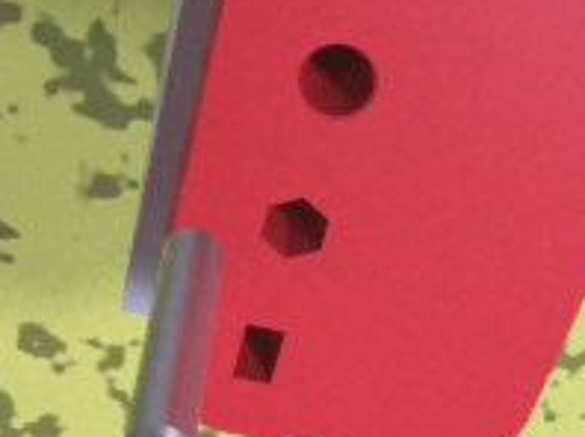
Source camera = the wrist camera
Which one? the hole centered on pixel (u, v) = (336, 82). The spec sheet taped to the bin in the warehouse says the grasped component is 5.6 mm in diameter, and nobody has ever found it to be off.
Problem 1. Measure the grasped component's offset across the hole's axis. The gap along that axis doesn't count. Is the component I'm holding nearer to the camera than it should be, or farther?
It's farther than it should be.

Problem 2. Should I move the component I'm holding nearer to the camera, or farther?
I should move it nearer.

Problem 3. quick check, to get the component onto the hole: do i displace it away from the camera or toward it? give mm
toward the camera, 11 mm

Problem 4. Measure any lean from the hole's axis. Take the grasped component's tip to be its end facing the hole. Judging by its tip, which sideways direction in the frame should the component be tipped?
Left

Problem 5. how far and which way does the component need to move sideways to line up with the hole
13 mm right
